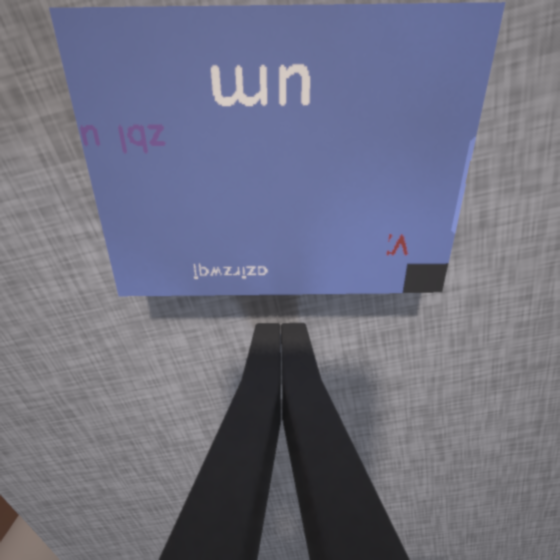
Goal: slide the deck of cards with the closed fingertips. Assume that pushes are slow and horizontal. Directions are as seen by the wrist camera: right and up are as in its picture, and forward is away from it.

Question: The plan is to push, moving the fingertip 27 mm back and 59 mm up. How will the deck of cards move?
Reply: It slides along with almost no turn.

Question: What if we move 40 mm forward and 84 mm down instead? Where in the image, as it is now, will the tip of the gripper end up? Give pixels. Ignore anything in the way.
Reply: (280, 512)

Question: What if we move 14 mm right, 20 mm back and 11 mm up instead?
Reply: (332, 317)
